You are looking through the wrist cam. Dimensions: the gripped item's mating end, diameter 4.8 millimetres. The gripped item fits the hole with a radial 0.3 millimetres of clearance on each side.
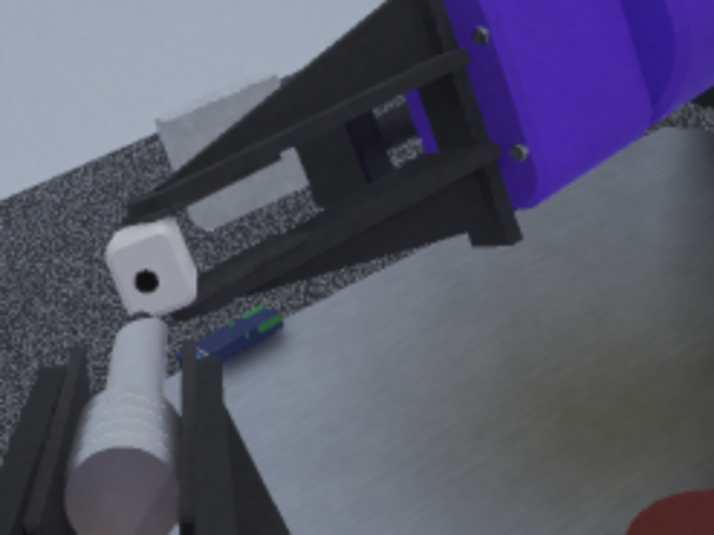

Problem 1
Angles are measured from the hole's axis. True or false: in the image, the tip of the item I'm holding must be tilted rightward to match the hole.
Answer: True
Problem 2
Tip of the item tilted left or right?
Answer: Left
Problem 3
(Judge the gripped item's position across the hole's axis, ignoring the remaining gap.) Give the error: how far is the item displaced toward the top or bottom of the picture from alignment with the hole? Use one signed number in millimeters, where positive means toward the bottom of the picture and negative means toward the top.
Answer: +1.0 mm
